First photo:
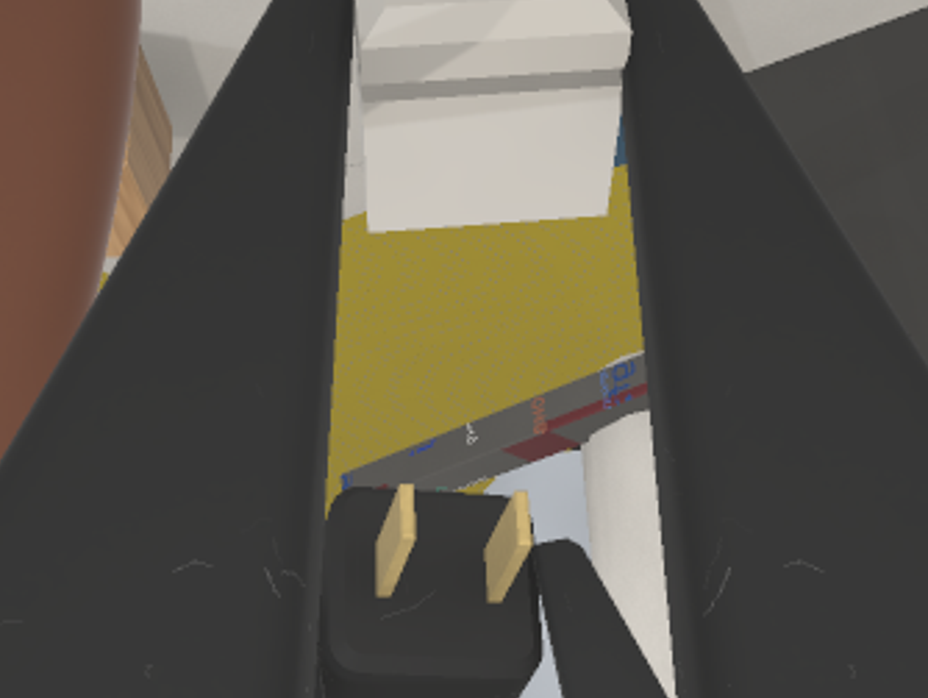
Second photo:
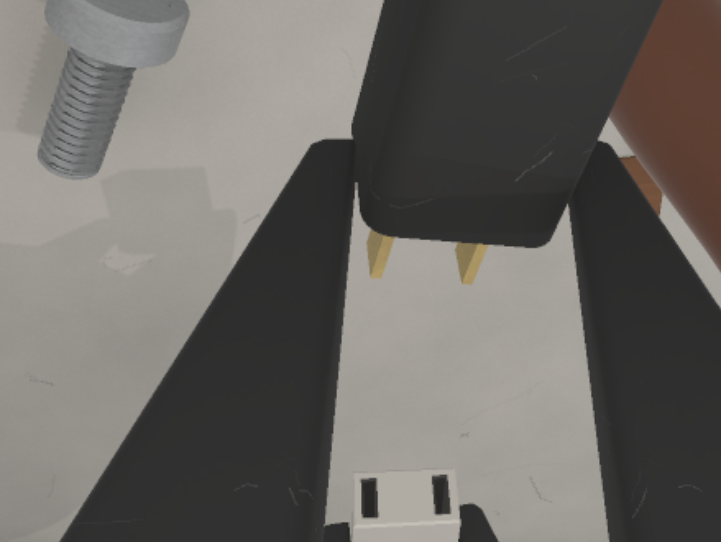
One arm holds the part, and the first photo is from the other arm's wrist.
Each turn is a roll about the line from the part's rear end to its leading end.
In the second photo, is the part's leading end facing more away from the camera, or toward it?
away
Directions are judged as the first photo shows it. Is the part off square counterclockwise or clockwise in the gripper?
clockwise
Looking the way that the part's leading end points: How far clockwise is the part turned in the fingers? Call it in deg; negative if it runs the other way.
-8.1
